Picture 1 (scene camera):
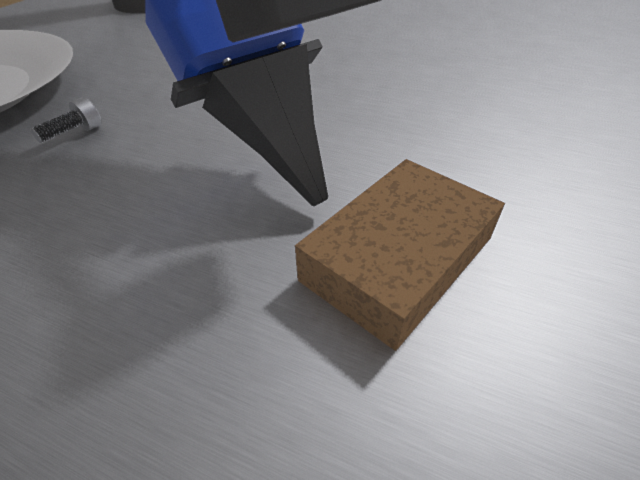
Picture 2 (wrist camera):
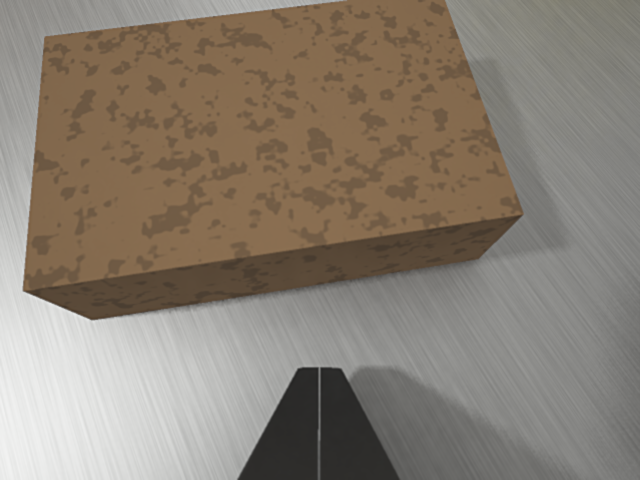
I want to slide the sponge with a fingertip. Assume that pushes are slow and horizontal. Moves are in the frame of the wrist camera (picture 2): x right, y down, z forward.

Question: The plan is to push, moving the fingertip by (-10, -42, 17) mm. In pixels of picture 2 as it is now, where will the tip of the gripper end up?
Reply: (277, 178)

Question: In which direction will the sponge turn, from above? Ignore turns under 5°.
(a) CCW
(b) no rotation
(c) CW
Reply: b
